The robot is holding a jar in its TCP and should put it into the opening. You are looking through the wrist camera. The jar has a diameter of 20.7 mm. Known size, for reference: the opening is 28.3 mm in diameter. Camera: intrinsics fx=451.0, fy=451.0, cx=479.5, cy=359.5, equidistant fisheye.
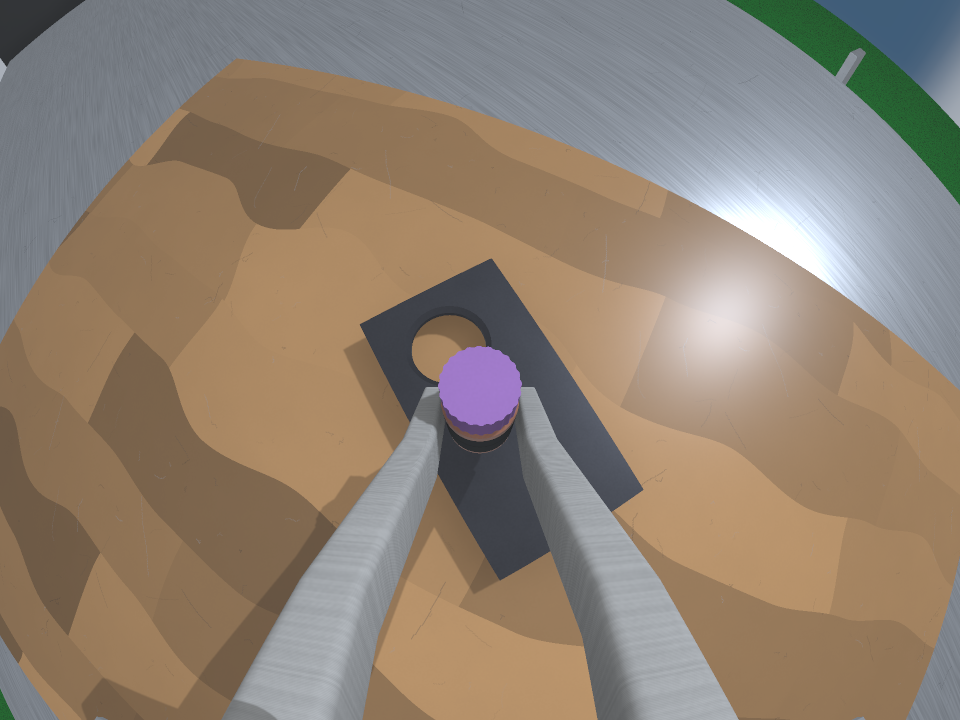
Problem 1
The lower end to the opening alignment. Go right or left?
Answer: left
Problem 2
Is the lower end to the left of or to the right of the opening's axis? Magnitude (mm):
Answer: 7.7 mm right
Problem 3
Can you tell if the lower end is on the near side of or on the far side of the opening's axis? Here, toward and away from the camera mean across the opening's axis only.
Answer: near side
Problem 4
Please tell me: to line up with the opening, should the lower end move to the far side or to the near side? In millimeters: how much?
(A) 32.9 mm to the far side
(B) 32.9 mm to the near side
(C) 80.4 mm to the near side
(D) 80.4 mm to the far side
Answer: A
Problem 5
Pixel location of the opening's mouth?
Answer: (448, 344)
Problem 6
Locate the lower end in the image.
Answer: (479, 422)
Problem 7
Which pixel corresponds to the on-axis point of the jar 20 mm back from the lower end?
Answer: (479, 407)
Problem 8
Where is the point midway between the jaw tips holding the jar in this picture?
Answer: (479, 406)
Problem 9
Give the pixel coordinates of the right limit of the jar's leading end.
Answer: (505, 419)
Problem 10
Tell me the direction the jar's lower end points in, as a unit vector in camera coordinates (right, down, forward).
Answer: [0.00, 0.34, 0.94]
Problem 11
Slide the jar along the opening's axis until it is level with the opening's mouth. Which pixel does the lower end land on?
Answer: (479, 429)
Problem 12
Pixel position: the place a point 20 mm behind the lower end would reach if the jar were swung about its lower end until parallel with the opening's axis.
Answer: (479, 407)
